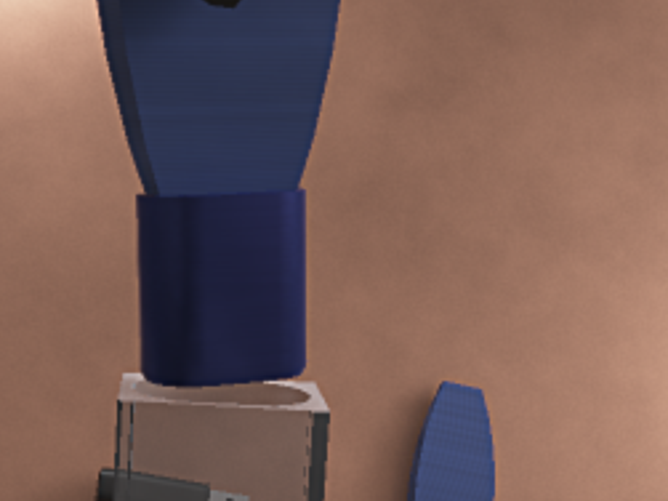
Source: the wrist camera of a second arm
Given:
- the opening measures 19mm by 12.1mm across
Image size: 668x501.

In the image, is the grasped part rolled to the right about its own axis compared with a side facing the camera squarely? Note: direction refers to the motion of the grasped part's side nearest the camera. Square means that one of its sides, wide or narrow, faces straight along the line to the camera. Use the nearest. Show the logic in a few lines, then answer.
Across its tip, its midline runs from [148, 381] to [297, 368]
Square to the camera, that would run from [143, 375] to [304, 374]
So it's rolled about 22° to the right
So: Yes

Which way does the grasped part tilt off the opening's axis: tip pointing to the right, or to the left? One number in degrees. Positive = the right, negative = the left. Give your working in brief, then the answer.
Tip at [223, 374]
30 mm back along its center line: [219, 61]
If it were straight, that would be at [241, 61]
The difference has a component of 22.2 px to the left
At about 10.67 px/mm, that's 22.2 / 10.67 = 2.1 mm
Its tail end leans asin(2.1 / 30) = 4° that way, so its tip points to the right
So: +4

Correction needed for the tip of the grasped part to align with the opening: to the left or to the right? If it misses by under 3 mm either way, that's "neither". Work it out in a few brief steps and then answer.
Tip at [223, 374], opening at [221, 391]
Gap along the axis ≈ 4.0 mm
Pushed straight in, it lands at [221, 415]
Its miss has a component of 2.0 px to the right
Scale that way ≈ 9.84 px/mm
Offset = 2.0 / 9.84 = 0.2 mm
So: neither

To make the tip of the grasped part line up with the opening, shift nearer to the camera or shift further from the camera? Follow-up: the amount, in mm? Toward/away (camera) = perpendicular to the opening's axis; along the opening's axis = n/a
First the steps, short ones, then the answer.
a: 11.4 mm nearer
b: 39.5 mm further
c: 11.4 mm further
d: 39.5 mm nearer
Tip at [223, 374], opening at [221, 391]
Gap along the axis ≈ 4.0 mm
Pushed straight in, it lands at [221, 415]
Its miss has a component of 24.1 px nearer to the camera
Scale that way ≈ 2.11 px/mm
Offset = 24.1 / 2.11 = 11.4 mm
So: c

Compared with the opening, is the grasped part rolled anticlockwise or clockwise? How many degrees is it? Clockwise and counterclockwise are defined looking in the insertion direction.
20° anticlockwise

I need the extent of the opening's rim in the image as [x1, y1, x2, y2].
[133, 377, 310, 405]

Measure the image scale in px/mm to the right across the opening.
9.4
